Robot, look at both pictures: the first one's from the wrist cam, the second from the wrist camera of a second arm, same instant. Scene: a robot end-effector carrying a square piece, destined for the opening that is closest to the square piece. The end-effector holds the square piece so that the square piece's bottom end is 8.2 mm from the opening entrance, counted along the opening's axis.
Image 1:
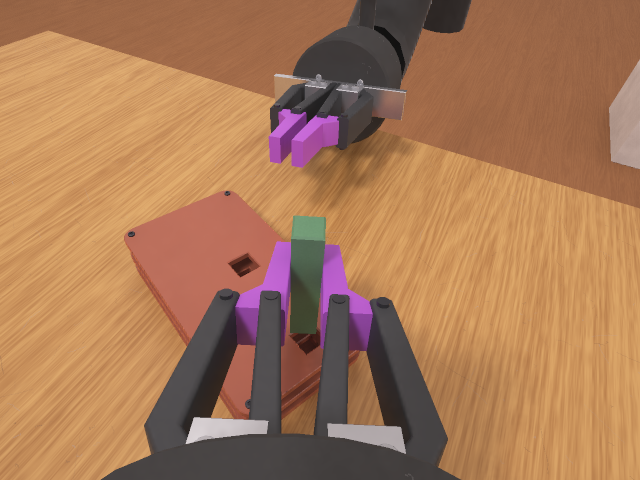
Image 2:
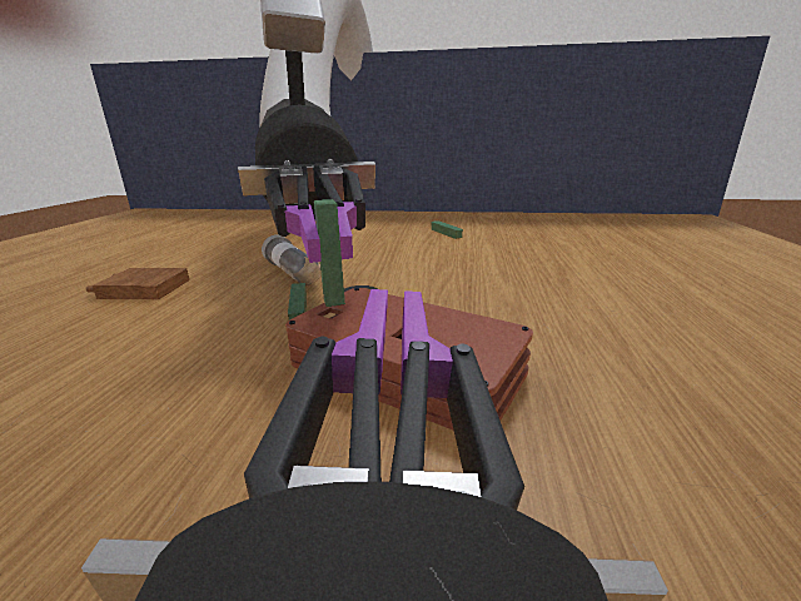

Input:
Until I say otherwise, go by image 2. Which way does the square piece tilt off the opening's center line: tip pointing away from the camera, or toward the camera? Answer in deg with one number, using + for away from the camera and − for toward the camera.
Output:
0

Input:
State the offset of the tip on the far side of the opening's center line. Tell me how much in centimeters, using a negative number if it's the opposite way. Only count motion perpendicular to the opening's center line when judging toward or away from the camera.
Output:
-0.27

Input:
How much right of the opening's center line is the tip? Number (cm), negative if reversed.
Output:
0.32

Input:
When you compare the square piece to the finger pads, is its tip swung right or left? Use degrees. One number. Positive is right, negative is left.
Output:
0
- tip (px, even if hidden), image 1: [303, 323]
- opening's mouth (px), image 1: [308, 337]
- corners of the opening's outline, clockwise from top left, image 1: [290, 334], [310, 321], [327, 339], [306, 354]
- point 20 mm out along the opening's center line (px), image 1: [310, 315]
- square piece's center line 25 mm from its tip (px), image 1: [305, 293]
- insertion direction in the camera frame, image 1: [-0.06, 0.68, 0.73]
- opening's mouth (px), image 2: [330, 312]
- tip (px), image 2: [334, 302]
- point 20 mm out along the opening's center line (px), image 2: [327, 285]
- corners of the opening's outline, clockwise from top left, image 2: [316, 314], [329, 307], [344, 311], [331, 318]
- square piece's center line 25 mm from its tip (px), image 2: [331, 267]
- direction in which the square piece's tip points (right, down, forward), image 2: [0.02, 0.92, 0.39]
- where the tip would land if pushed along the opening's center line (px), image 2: [335, 313]
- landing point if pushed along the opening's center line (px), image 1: [303, 331]
